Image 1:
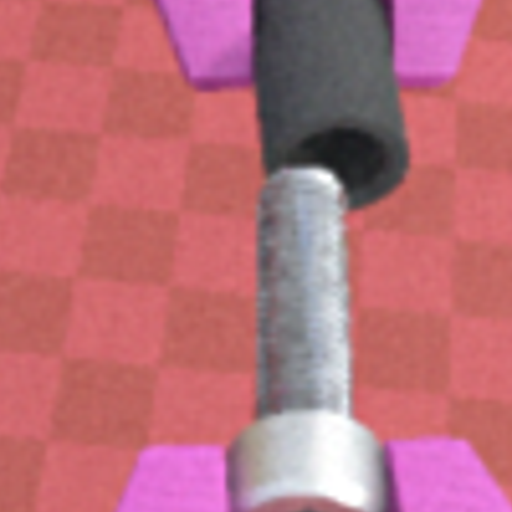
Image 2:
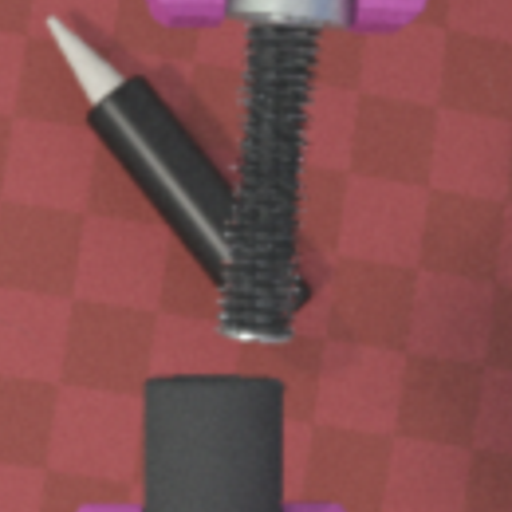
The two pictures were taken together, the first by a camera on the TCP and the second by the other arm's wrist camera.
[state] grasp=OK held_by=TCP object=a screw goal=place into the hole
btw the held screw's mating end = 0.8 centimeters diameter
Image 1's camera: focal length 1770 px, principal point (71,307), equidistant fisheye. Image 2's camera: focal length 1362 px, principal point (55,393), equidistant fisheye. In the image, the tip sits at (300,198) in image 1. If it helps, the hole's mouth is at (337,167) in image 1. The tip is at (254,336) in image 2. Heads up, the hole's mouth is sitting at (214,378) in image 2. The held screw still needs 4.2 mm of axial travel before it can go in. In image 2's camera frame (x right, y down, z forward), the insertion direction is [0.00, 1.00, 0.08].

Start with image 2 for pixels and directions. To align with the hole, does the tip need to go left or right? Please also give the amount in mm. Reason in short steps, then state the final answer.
Tip at (254,336), hole at (214,378)
Gap along the axis ≈ 4.2 mm
Pushed straight in, it lands at (253,379)
Its miss has a component of 39.6 px right
Scale that way ≈ 10.39 px/mm
Offset = 39.6 / 10.39 = 3.8 mm
Answer: 3.8 mm left
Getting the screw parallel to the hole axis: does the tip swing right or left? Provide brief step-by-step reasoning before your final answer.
Tip at (254,336)
30 mm back along its center line: (284,23)
If it were straight, that would be at (253,25)
The difference has a component of 30.3 px right
At about 10.46 px/mm, that's 30.3 / 10.46 = 2.9 mm
Its back end leans asin(2.9 / 30) = 6° that way, so its tip points left
Answer: Right
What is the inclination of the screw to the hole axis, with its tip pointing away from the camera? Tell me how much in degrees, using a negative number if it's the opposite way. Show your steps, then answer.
If it were straight, the screw would be seen about 88° from end-on
It's seen about 83° from end-on
Its back end leans 88 - 83 = 5° closer to the camera, so its tip points farther from the camera
Answer: 5
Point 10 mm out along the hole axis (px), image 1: (349,252)
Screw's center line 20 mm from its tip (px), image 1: (303,365)
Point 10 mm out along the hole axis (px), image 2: (214,274)
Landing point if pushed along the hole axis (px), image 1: (296,164)
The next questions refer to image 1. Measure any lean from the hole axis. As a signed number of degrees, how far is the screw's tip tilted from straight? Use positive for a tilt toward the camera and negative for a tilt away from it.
-7°
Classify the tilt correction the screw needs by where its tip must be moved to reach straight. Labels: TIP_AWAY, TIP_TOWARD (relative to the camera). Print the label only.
TIP_TOWARD
